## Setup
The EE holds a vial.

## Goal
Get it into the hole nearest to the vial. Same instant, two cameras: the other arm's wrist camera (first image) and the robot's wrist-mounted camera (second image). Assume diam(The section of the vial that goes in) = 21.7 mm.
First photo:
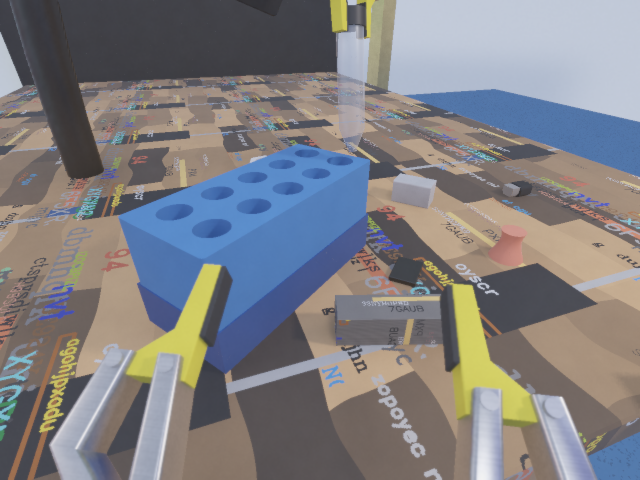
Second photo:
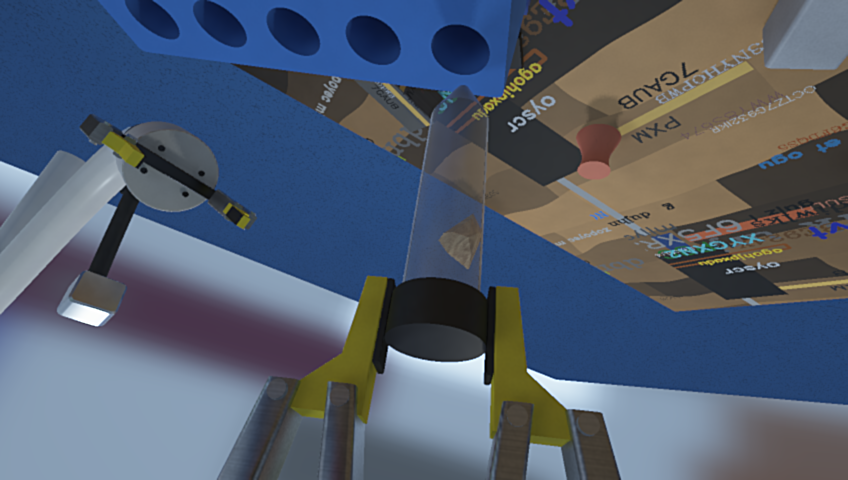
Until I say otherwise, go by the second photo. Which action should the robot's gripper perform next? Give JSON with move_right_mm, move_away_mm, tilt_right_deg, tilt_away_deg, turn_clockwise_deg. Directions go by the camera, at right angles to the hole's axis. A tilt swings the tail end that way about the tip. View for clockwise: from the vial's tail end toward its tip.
{"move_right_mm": -5.8, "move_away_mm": -9.3, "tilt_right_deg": -6, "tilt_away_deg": 13, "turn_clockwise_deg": 0}
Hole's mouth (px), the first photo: (339, 160)
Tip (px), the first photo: (352, 151)
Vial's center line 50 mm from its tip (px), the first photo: (351, 89)
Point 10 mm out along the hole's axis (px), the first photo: (340, 149)
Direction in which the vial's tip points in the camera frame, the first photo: [0.05, 0.95, 0.31]
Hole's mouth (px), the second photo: (460, 51)
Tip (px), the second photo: (462, 90)
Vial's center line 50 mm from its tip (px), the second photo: (452, 181)
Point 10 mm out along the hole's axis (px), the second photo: (453, 70)
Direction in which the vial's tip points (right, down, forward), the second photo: [0.12, -0.82, 0.57]
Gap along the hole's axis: 9.5 mm
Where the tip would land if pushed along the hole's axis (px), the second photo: (468, 73)
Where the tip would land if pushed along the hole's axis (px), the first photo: (351, 162)
